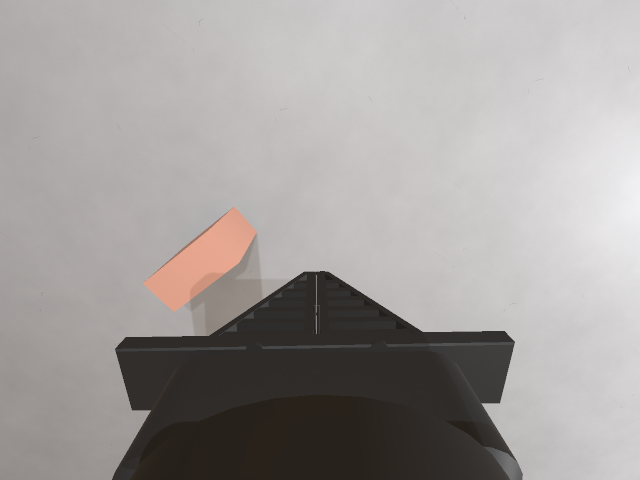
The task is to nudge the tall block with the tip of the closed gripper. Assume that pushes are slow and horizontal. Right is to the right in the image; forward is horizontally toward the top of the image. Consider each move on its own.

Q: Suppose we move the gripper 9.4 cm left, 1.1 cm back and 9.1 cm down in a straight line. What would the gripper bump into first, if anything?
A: The tall block

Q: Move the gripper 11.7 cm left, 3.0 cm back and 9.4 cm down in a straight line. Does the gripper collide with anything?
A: Yes

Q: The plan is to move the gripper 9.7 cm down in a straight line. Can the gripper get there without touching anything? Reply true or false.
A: true

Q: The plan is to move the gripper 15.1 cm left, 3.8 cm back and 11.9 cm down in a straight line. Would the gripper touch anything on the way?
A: Yes
